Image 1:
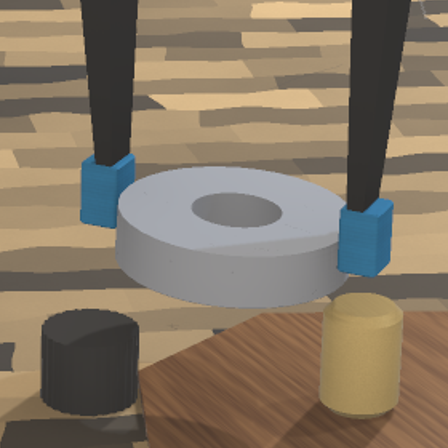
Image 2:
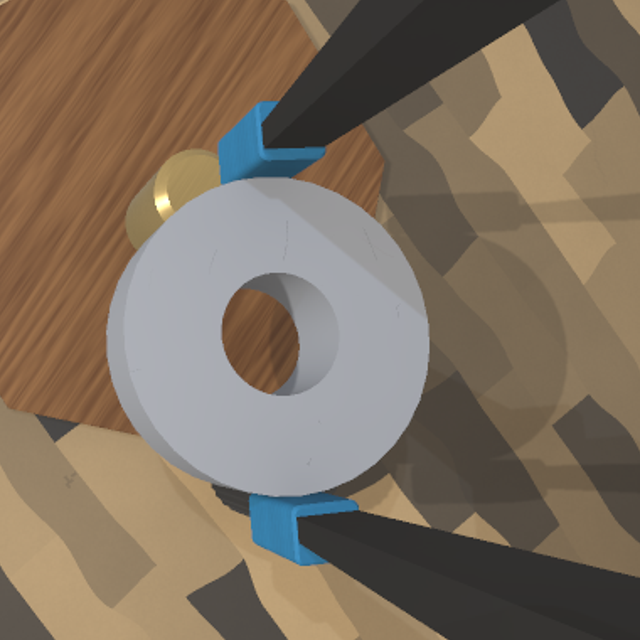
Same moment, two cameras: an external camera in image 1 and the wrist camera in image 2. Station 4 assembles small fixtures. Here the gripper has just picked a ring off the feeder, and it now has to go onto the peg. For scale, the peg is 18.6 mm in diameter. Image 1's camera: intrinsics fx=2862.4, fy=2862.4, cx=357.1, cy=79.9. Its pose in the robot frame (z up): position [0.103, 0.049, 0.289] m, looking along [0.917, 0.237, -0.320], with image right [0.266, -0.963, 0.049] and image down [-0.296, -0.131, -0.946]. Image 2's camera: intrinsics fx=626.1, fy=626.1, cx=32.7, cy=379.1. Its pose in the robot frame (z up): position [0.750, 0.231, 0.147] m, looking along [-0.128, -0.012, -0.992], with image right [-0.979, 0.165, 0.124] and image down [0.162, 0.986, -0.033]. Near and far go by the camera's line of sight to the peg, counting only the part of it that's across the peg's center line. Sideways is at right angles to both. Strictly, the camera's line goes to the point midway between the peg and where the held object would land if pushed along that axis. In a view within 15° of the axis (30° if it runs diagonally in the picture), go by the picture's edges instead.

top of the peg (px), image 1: (363, 304)
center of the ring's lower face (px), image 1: (232, 260)
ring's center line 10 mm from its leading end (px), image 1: (235, 221)
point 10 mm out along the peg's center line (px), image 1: (366, 264)
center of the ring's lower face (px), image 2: (247, 343)
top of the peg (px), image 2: (202, 190)
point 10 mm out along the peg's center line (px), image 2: (223, 172)
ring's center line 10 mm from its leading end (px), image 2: (272, 336)
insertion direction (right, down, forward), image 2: [-0.12, 0.03, 0.99]
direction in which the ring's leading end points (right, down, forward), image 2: [-0.11, 0.07, 0.99]
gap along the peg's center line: 6.3 mm
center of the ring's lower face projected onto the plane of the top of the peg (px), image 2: (232, 346)
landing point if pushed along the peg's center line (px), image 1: (231, 285)

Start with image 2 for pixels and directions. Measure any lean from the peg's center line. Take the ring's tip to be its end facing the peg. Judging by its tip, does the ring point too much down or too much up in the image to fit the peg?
down

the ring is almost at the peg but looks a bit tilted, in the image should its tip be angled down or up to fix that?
its tip should be angled up.

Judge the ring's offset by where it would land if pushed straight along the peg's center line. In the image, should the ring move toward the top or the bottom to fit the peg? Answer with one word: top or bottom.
top

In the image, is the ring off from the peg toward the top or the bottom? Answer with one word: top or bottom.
bottom

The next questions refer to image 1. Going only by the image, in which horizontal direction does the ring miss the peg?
Leftward

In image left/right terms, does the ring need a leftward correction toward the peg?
No
